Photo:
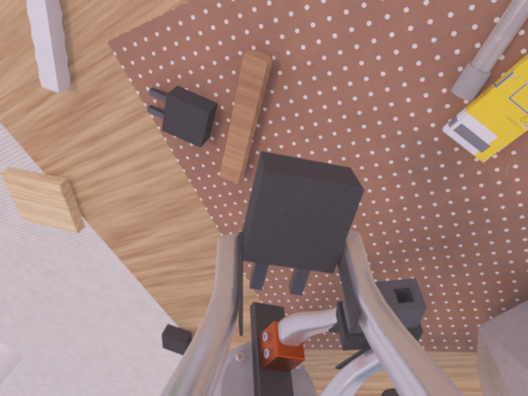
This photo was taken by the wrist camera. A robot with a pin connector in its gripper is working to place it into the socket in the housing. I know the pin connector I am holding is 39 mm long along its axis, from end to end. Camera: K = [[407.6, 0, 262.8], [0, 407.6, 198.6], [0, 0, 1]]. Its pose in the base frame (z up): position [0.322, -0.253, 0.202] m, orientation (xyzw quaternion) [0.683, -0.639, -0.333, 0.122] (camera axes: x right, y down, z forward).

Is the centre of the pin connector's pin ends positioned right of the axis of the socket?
no
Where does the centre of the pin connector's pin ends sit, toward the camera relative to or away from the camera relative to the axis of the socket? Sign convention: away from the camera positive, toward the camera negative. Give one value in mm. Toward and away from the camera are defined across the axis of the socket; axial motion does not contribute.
-8.9
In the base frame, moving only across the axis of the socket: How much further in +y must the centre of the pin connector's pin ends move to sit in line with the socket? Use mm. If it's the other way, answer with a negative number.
-31.7
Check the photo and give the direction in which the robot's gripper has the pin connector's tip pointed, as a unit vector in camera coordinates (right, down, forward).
[-0.22, 0.87, 0.45]
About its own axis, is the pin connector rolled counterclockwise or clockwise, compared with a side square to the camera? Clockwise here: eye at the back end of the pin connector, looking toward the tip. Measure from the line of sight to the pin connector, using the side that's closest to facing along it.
counterclockwise
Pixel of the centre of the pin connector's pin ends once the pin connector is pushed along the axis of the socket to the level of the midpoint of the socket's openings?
[276, 304]
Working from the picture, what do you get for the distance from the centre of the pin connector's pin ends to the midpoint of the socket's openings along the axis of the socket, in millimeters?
10.2 mm
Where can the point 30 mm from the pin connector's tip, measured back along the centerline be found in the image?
[301, 199]
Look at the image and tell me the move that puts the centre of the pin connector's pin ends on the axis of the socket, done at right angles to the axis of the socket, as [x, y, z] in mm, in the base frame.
[1.2, -31.7, -11.4]
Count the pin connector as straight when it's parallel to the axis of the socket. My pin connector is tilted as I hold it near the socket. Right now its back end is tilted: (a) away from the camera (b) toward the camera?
a
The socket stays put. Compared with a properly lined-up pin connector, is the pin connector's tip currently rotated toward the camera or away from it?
The tip is rotated 24° toward the camera.
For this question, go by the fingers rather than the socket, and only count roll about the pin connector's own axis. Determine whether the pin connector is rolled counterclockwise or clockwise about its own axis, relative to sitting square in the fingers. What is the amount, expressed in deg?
counterclockwise, 2°
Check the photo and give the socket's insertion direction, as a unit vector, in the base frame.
[-0.98, 0.03, -0.18]
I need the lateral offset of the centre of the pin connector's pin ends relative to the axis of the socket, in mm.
33.7 mm
